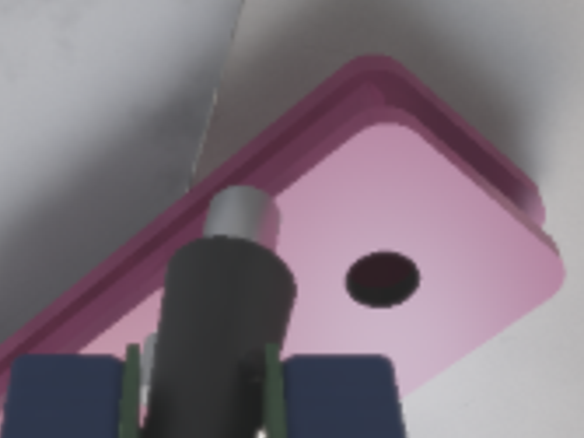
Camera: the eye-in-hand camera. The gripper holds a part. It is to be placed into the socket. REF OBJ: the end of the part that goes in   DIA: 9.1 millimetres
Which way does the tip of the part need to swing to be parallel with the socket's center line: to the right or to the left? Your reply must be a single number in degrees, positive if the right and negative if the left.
-10
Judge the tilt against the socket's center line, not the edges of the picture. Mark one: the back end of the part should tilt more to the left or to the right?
right
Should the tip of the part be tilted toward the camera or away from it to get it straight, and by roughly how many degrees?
Away from the camera, 3°
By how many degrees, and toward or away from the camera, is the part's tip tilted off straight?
3 degrees, toward the camera.
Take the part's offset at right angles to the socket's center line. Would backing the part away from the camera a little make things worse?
No
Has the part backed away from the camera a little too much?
No
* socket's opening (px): x=382, y=280
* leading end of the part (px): x=245, y=211
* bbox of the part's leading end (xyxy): [211, 185, 279, 237]
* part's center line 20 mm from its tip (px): x=220, y=333
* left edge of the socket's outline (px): x=346, y=283
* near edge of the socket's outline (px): x=380, y=252
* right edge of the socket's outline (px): x=418, y=276
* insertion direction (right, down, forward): [0.00, -0.52, 0.85]
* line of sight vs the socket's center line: 42°
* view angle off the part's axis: 44°
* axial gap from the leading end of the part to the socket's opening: 5 mm
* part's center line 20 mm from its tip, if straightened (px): x=250, y=324
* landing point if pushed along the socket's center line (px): x=244, y=187
